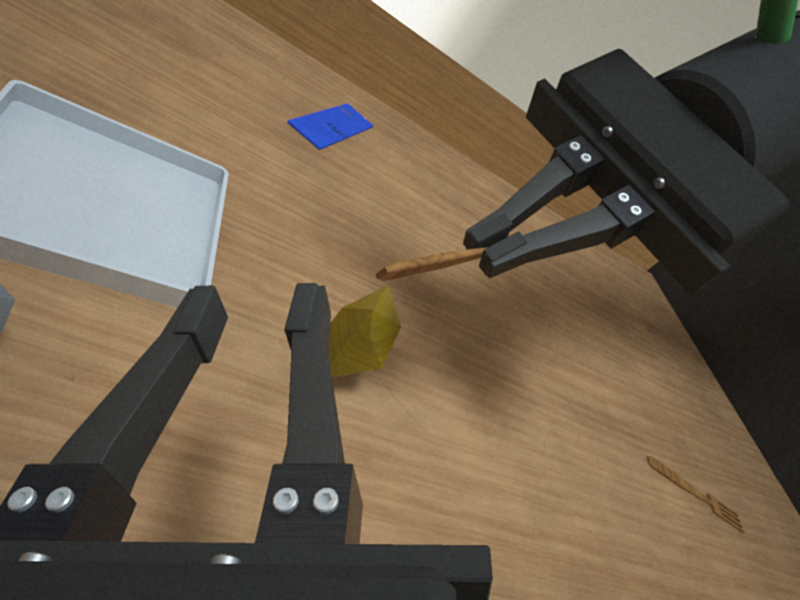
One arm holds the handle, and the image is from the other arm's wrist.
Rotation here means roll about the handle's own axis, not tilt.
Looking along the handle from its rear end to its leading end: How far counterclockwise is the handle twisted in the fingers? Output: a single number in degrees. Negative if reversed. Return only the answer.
+15.5
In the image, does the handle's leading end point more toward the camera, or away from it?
toward
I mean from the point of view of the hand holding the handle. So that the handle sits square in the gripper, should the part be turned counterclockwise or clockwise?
clockwise
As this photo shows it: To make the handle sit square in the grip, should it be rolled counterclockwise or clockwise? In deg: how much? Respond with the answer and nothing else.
counterclockwise, 15.5°
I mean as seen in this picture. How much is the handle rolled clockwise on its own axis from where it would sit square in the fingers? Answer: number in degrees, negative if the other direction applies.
+15.5
